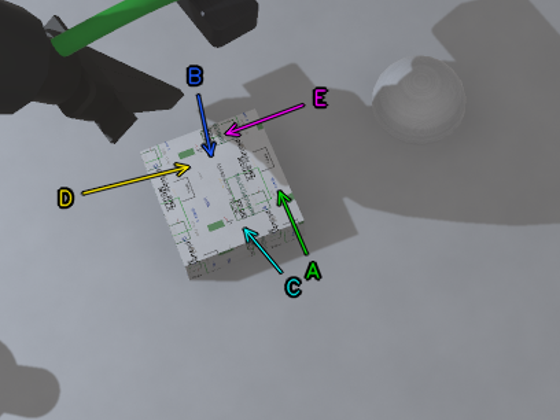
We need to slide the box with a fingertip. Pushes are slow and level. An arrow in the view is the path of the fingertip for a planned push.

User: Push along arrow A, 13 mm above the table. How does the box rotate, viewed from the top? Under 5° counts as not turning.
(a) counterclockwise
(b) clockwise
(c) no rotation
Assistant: a
